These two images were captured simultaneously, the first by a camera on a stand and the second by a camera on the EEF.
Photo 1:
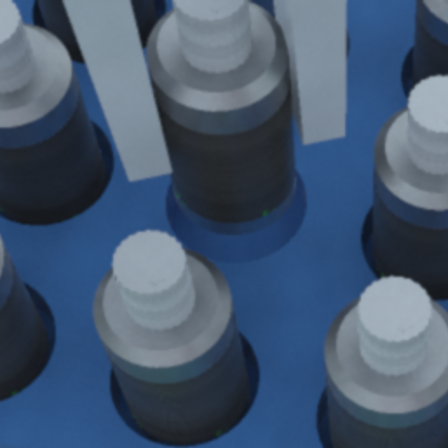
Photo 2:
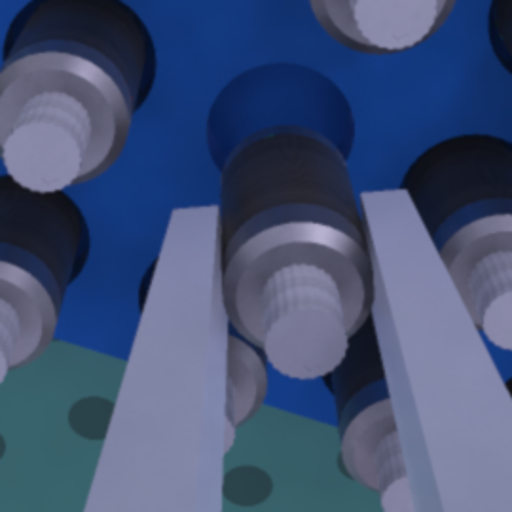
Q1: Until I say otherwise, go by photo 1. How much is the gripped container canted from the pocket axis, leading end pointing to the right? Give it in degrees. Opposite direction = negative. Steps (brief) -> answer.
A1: Leading end at [235, 188]
30 mm back along its center line: [222, 85]
If it were straight, that would be at [218, 86]
The difference has a component of 4.0 px to the right
At about 6.09 px/mm, that's 4.0 / 6.09 = 0.7 mm
Its tail end leans asin(0.7 / 30) = 1° that way, so its leading end points to the left
Answer: -1
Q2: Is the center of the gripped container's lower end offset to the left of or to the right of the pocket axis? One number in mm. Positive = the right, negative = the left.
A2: 0.3
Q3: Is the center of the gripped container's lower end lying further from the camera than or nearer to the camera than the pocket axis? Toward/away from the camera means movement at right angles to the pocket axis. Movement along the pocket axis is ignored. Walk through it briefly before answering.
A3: Photo 1: leading end at [235, 188], pocket at [236, 201]
Photo 2: leading end at [284, 179], pocket at [280, 132]
Let g be the gap along the axis, d the offset away from photo 1's camera, and s the offset to the right in photo 1
s ≈ 0.3 mm
In photo 1 it looks 2.4 mm out along the axis: 0.55 g + 0.83 d = 2.4
In photo 2 it looks 8.3 mm out along the axis: 0.4 g - 0.92 d + 0.06 s = 8.3
Solving: g = 10.8 mm, d = -4.3 mm
Answer: nearer
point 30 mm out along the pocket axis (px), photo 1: [219, 105]
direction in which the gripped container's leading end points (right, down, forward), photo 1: [-0.05, 0.37, 0.93]
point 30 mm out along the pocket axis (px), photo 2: [286, 206]
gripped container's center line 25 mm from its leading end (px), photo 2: [293, 247]
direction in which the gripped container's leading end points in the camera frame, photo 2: [-0.03, -0.42, 0.91]
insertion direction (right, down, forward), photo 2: [-0.01, -0.42, 0.91]
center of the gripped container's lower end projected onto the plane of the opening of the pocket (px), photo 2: [282, 154]
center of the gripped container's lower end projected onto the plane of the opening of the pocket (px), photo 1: [241, 220]
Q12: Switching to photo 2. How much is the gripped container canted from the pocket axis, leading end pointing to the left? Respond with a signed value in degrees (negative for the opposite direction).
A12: 1
